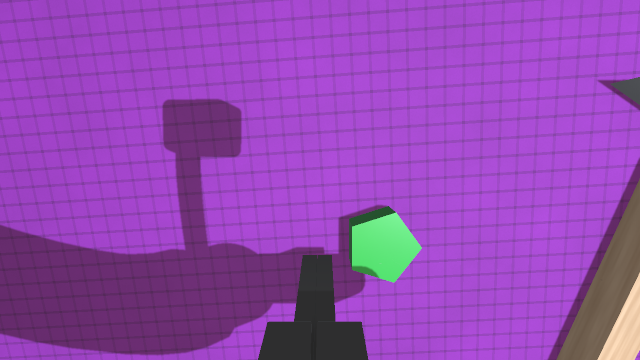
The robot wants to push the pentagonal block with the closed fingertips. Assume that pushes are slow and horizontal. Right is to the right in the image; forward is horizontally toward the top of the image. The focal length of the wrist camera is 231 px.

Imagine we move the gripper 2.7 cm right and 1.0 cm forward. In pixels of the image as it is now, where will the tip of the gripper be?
(359, 247)

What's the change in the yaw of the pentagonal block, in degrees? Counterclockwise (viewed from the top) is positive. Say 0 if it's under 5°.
0
